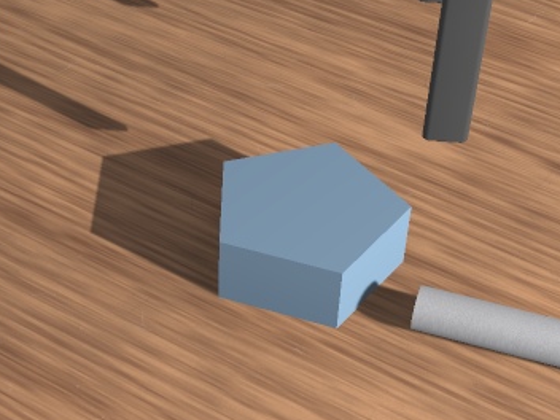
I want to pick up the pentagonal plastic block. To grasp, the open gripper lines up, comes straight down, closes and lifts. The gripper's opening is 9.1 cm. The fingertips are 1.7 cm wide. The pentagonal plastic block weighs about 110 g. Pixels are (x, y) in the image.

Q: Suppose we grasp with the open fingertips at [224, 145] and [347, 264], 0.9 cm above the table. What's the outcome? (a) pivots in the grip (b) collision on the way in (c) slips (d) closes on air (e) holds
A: b
